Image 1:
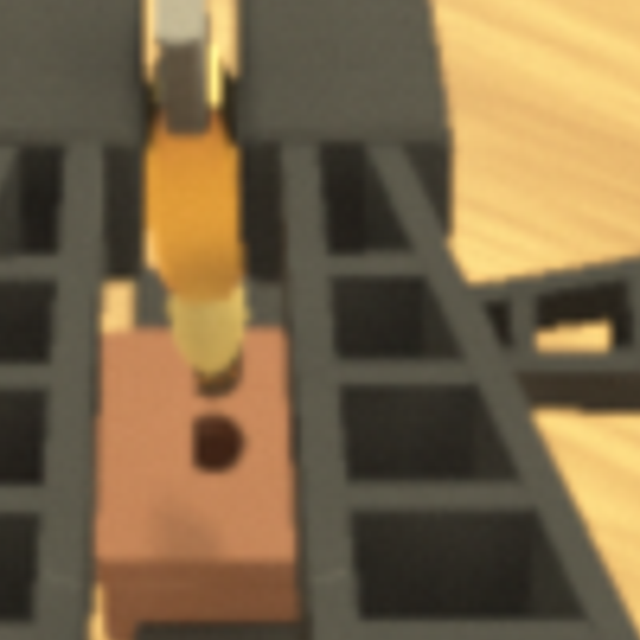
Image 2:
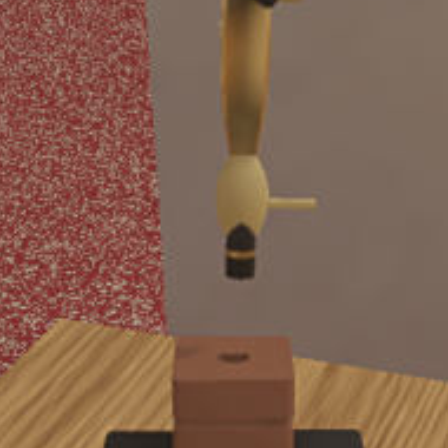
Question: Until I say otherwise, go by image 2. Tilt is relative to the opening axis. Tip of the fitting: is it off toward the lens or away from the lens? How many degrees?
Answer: Toward the lens, 2°
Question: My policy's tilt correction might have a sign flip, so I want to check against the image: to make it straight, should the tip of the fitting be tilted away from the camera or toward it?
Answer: The tip should be tilted away from the camera.
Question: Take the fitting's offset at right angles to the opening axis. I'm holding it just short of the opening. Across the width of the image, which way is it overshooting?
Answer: To the right.
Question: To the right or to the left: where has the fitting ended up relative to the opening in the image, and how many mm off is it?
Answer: To the right, 1.0 mm
